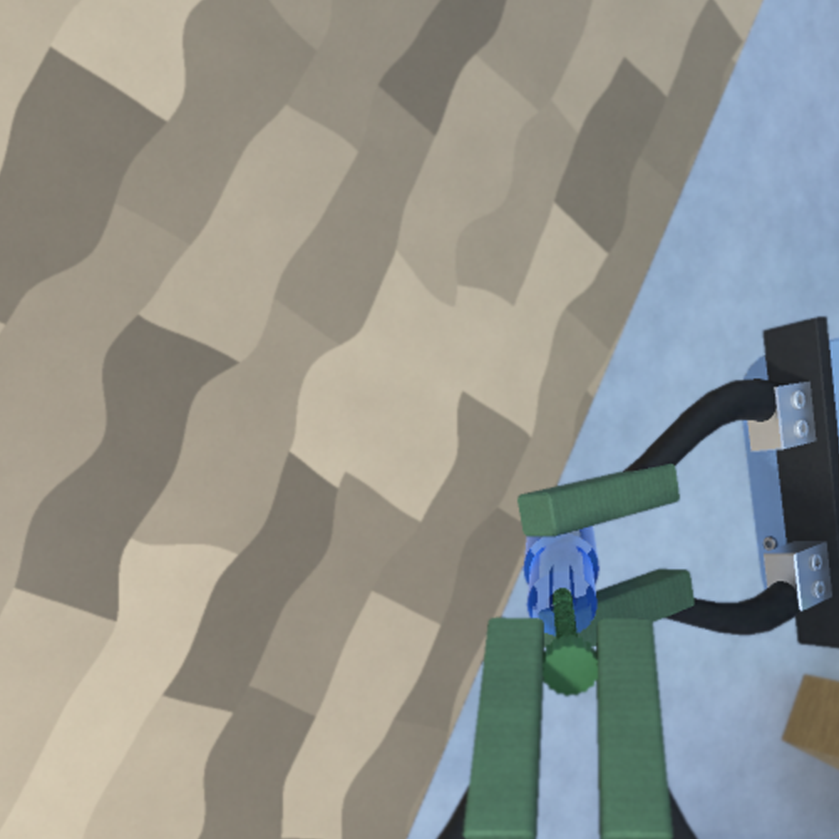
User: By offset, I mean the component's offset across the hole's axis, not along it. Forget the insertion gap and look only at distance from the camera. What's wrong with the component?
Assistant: Too close to the camera.

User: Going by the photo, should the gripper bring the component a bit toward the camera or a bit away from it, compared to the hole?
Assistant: A bit away from the camera, 2.5 mm.

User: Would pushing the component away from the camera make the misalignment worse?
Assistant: No

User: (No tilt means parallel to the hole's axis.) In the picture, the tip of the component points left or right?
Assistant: left

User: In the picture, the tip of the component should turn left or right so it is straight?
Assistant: right

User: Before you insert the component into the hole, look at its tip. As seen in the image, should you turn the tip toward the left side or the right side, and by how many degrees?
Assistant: The right side, 2 degrees

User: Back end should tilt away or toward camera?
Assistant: toward

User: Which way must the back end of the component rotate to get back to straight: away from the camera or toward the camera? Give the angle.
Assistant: Toward the camera, 3°
